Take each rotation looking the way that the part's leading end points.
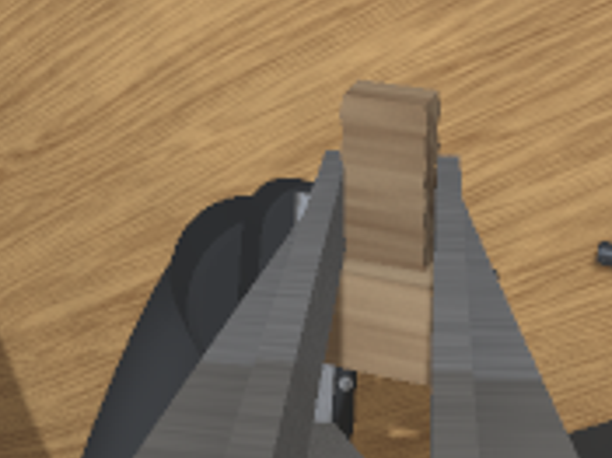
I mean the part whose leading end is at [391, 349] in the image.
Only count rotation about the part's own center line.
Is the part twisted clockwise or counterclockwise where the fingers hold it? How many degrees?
15.4° clockwise

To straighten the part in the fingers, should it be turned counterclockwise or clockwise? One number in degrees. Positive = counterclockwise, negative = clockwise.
15.4
